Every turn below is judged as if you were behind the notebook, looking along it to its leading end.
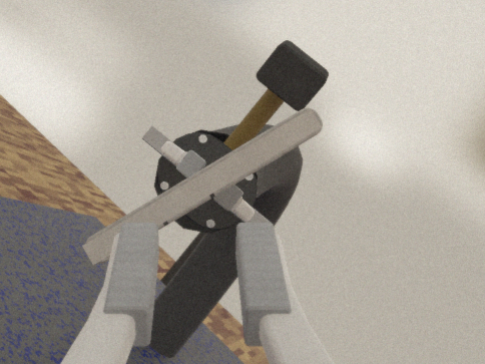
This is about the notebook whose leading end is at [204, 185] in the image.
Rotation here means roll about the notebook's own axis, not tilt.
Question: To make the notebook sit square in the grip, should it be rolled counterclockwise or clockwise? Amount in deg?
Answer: 20° clockwise
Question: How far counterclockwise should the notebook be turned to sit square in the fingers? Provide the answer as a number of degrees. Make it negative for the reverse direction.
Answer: -20
